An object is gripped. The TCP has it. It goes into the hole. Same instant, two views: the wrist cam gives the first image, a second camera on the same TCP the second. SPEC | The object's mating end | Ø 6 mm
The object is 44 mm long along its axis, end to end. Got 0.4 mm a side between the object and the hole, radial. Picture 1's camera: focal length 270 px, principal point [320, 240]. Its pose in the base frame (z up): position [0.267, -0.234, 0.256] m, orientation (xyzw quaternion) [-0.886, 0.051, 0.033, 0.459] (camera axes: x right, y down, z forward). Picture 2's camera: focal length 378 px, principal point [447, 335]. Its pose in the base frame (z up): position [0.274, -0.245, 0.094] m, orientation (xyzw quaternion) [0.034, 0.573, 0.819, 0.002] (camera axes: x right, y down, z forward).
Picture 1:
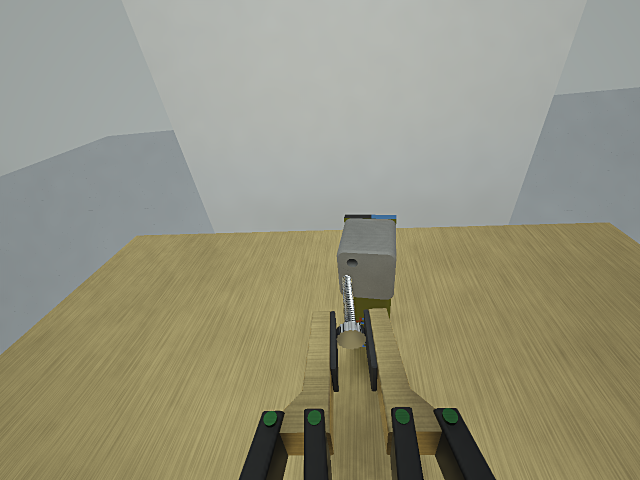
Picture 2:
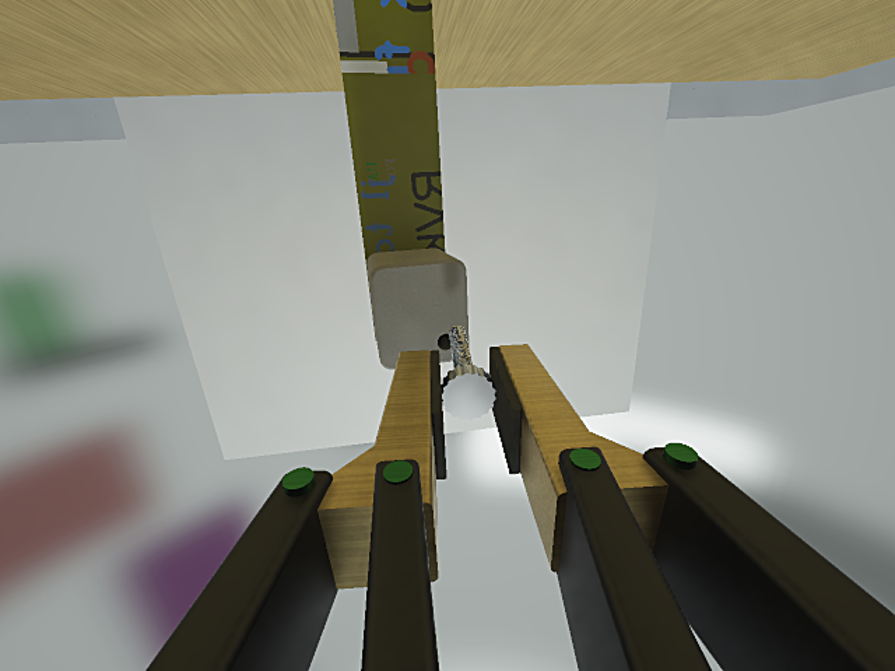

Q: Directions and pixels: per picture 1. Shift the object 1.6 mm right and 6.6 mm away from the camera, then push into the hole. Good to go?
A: Not yet. That move goes the wrong way. Tilt the object's rear end 9.9° left and 5.2° away from the camera, pivoting on its tip. Shift the object 1.6 mm right and 6.6 mm toward the camera. Then guide it straight in.
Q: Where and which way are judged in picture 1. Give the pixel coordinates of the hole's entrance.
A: [352, 263]
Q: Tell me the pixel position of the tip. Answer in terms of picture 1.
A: [346, 278]
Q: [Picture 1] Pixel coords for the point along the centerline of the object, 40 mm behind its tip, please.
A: [350, 332]
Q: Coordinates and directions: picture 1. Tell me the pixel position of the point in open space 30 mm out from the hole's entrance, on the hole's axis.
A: [345, 299]
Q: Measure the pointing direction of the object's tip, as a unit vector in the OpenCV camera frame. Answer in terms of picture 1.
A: [0.03, -0.54, 0.84]
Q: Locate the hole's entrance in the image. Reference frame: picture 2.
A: [445, 341]
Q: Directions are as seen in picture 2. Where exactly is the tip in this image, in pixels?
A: [457, 332]
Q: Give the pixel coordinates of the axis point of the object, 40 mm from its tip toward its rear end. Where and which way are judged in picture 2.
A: [467, 389]
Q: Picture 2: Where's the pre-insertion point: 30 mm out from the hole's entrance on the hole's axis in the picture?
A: [467, 373]
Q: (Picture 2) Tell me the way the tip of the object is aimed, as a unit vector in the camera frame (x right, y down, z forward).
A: [-0.05, -0.39, 0.92]
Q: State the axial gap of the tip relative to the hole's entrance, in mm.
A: 7.9 mm
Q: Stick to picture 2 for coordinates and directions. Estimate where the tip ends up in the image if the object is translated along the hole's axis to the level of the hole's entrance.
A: [451, 326]
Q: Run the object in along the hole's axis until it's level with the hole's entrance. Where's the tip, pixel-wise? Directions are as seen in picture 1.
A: [348, 270]
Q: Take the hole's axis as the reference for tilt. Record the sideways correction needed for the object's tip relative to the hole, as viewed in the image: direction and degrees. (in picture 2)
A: Left, 10.5°
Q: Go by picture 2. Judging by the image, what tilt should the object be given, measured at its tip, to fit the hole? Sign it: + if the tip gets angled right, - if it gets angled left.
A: -10.5°
